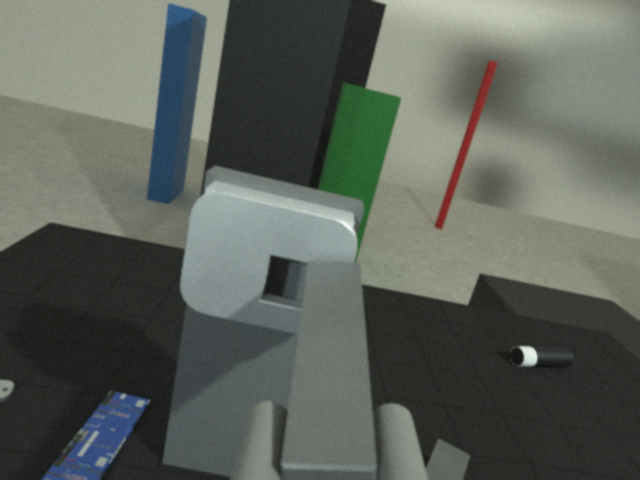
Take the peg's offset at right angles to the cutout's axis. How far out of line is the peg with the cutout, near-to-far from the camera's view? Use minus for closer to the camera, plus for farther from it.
-4.2 mm

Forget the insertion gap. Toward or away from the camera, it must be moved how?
Away from the camera

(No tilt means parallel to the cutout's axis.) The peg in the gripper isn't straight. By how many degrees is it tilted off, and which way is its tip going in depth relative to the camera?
6°, tip toward the camera

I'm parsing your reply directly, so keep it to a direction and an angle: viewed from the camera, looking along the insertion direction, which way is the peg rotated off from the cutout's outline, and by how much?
counterclockwise 12°

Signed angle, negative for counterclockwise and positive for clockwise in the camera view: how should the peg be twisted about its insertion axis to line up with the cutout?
12°

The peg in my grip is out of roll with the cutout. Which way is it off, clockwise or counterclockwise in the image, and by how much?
Counterclockwise, by 12°.

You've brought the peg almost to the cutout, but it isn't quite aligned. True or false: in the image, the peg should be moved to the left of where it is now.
True
